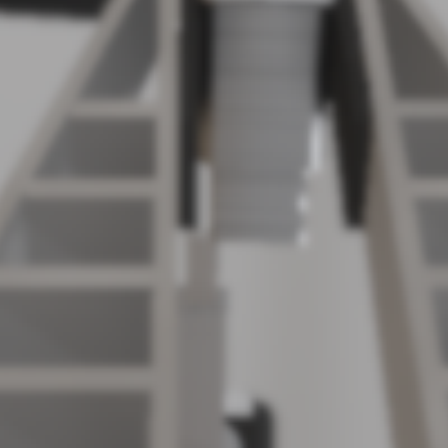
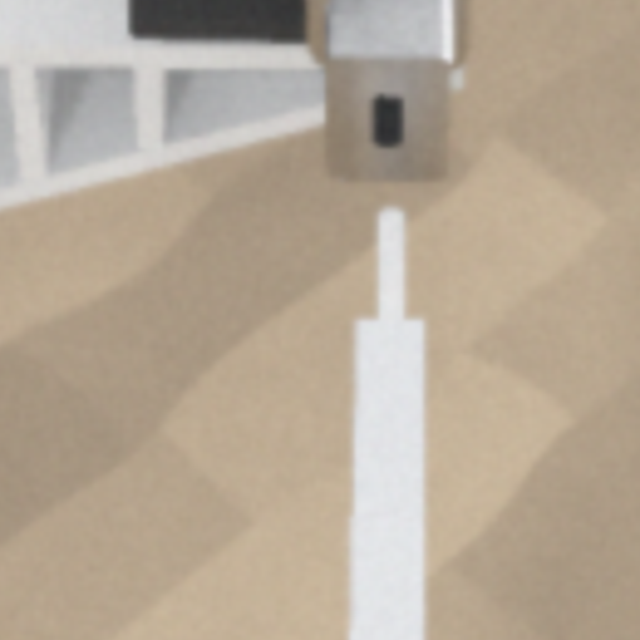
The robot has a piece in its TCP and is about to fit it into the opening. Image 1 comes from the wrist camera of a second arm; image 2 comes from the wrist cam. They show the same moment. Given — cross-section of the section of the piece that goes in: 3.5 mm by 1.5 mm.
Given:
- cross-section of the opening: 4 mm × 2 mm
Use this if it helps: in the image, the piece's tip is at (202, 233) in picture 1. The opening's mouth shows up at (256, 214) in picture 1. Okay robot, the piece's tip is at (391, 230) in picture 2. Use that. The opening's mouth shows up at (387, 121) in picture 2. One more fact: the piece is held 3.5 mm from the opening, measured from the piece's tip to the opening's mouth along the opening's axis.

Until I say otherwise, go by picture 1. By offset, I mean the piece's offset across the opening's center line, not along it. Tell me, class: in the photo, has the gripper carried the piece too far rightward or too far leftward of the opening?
It has carried it too far leftward.
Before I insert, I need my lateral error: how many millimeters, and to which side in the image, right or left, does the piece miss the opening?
5.6 mm, left
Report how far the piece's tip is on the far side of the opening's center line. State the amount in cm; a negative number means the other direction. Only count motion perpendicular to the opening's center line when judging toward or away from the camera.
0.03
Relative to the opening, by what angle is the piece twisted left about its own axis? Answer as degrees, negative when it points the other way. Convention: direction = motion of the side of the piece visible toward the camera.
0
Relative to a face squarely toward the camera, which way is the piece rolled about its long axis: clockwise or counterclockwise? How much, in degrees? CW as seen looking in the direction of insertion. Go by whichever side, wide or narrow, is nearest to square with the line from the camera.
Unclear from this view: somewhere between 18 degrees clockwise and 23 degrees counterclockwise. I'd look again from closer, or from another side.
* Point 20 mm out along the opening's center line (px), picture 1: (251, 339)
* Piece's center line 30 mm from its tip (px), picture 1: (200, 411)
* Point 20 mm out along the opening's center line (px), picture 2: (384, 361)
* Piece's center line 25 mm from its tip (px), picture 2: (388, 543)
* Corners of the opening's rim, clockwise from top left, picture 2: (370, 94), (404, 95), (403, 146), (370, 146)
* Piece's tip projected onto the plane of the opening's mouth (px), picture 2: (392, 191)
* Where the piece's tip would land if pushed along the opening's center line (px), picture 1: (203, 210)
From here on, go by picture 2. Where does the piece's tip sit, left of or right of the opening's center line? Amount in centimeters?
Right, 0.03 cm
